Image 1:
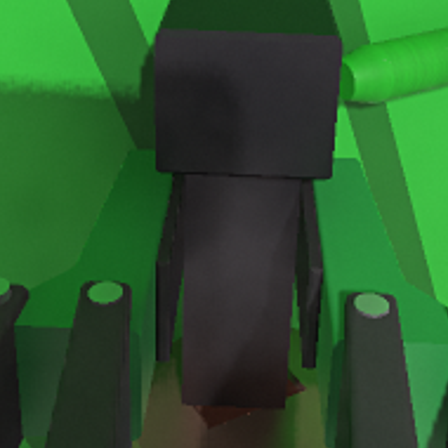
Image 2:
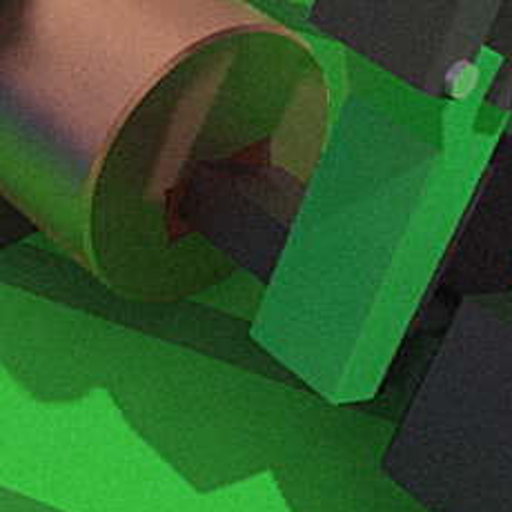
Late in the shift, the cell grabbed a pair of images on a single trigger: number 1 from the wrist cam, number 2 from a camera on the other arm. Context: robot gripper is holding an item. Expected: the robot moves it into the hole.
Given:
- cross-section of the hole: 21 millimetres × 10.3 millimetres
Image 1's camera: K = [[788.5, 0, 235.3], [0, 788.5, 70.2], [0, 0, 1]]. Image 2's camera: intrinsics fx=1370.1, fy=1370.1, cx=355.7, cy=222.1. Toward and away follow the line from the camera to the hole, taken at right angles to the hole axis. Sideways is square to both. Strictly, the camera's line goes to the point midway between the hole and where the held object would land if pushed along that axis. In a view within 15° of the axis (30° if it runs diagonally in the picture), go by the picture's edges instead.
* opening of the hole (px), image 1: [244, 388]
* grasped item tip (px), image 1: [234, 389]
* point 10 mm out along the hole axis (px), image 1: [245, 349]
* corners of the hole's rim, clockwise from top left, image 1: [187, 389], [274, 357], [300, 388], [210, 423]
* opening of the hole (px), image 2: [219, 190]
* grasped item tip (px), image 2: [228, 189]
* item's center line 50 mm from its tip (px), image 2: [443, 349]
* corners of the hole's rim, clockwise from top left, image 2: [167, 193], [266, 140], [267, 187], [171, 241]
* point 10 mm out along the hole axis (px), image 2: [258, 219]
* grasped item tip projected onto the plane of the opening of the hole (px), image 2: [228, 188]
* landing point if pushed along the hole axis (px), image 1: [234, 389]
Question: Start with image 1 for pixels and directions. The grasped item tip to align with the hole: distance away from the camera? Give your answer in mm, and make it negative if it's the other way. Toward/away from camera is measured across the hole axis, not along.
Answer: 0
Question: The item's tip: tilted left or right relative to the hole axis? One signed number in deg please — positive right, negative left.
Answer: 0
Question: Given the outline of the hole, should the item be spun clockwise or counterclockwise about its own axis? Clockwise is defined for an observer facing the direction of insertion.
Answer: counterclockwise
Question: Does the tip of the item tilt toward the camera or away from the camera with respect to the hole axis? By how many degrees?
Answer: 0°
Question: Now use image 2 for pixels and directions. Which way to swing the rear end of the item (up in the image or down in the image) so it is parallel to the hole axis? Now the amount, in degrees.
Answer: 0°
